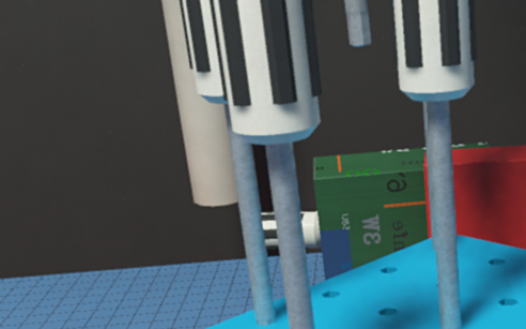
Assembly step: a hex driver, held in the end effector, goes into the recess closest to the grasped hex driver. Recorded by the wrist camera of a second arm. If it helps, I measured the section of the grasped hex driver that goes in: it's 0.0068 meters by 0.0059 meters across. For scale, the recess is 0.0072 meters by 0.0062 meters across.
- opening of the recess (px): [387, 311]
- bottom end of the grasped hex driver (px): [360, 45]
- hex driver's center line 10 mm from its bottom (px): [357, 11]
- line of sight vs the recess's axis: 68 degrees
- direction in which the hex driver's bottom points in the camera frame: [0.08, 0.91, 0.41]
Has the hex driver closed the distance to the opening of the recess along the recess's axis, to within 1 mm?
no
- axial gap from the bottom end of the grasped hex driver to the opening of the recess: 88.8 mm
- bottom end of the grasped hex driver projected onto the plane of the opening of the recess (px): [384, 309]
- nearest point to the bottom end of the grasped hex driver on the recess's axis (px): [364, 45]
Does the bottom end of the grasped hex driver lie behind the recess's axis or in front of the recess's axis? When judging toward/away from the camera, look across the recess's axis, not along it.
behind
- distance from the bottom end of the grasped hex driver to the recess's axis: 2.8 mm
